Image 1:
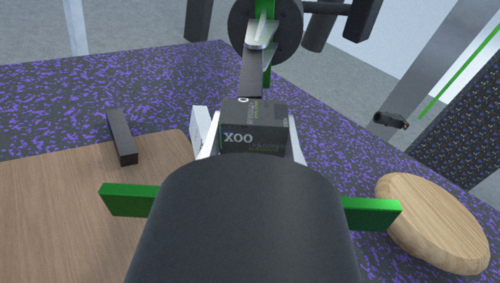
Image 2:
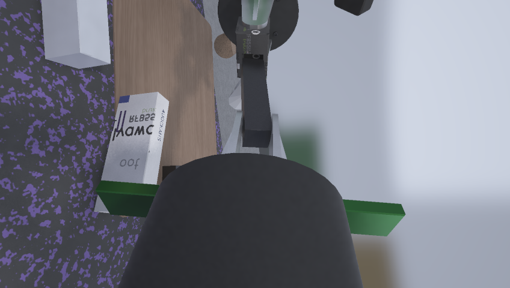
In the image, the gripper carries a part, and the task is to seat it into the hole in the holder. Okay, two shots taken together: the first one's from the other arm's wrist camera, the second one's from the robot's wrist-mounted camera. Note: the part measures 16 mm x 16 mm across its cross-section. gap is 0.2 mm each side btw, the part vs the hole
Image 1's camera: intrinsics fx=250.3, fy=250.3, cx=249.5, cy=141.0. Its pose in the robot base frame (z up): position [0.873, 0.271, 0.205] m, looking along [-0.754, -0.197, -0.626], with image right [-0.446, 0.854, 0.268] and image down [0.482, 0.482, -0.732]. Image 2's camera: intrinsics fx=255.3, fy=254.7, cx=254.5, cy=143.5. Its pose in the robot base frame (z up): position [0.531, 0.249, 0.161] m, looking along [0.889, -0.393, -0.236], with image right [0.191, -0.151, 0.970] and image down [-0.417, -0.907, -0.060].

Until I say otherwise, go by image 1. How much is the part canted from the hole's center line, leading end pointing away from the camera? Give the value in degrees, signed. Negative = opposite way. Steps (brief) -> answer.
Leading end at (250, 105)
50 mm back along its center line: (253, 65)
If it were straight, that would be at (253, 71)
The difference has a component of 6.1 px closer to the camera
At about 1.13 px/mm, that's 6.1 / 1.13 = 5.4 mm
Its rear end leans asin(5.4 / 50) = 6° that way, so its leading end points farther from the camera
Final answer: +6
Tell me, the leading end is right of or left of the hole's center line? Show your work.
Leading end at (250, 105), hole at (246, 113)
Gap along the axis ≈ 9.2 mm
Pushed straight in, it lands at (249, 113)
Its miss has a component of 3.2 px right
Scale that way ≈ 1.51 px/mm
Offset = 3.2 / 1.51 = 2.1 mm
Final answer: right
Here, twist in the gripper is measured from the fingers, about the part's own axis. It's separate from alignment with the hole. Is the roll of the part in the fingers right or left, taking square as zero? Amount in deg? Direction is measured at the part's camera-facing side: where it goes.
left, 4°
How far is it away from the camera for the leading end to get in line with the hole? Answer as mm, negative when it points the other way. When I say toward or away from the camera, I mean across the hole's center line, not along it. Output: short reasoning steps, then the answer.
Image 1: leading end at (250, 105), hole at (246, 113)
Image 2: leading end at (251, 67), hole at (252, 63)
Let g be the gap along the axis, d the offset away from image 1's camera, and s the offset to the right in image 1
s ≈ 2.1 mm
In image 1 it looks 5.6 mm out along the axis: 0.59 g - 0.8 d + 0.01 s = 5.6
In image 2 it looks -0.1 mm across the axis (right is positive): -0.99 d - 0.13 s = -0.1
Solving: g = 9.2 mm, d = -0.2 mm
Final answer: +0.2
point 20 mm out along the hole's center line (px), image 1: (248, 96)
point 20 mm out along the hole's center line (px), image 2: (250, 78)
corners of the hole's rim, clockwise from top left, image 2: (242, 53), (263, 54), (262, 72), (242, 71)
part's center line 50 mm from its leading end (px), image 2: (255, 112)
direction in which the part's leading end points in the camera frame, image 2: [-0.05, -0.77, 0.64]
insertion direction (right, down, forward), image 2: [0.06, -0.76, 0.64]
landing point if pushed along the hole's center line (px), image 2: (252, 61)
